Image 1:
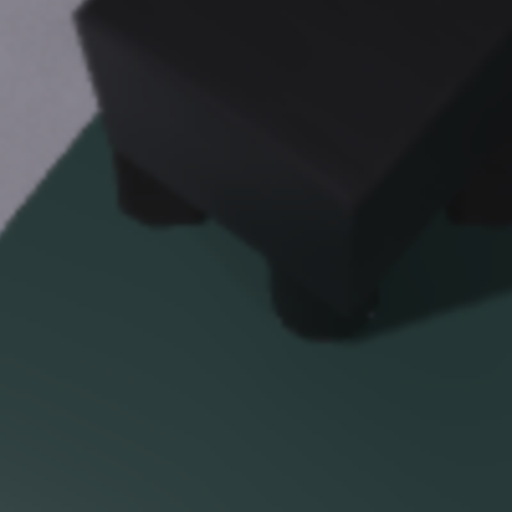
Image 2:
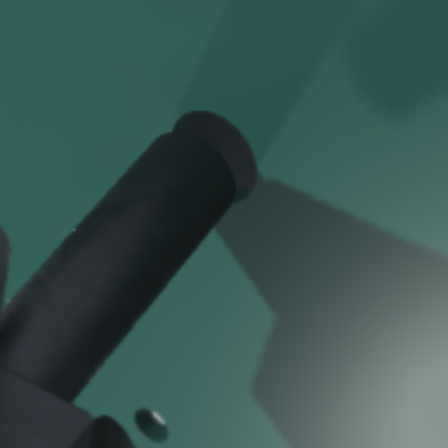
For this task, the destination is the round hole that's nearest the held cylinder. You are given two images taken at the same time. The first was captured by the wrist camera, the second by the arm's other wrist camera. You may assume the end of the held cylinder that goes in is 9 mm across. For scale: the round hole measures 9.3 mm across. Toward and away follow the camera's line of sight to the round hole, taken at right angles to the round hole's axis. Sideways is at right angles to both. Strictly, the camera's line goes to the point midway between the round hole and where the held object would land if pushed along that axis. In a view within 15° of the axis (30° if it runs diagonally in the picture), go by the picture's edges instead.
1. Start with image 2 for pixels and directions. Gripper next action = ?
Swing the held cylinder's rear end 7 degrees up in the image, pivoting on its tip. Shift the held cylinder 0.001 m toward the camera. Then guide it straight in.

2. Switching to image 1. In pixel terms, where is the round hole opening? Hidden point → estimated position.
(324, 289)

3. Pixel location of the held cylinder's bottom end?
(324, 292)

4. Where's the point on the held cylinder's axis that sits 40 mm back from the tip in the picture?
(322, 87)

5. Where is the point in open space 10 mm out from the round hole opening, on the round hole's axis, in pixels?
(310, 255)

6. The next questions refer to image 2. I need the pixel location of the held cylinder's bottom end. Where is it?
(194, 170)

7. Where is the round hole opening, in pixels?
(213, 157)

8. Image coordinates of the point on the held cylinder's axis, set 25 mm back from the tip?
(42, 349)

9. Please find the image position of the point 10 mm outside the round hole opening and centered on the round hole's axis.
(147, 212)

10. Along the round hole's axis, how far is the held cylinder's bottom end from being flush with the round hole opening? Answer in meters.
0.002 m

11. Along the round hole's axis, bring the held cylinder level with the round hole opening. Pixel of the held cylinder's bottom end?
(207, 160)

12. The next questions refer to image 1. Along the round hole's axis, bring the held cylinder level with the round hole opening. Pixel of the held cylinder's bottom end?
(326, 298)
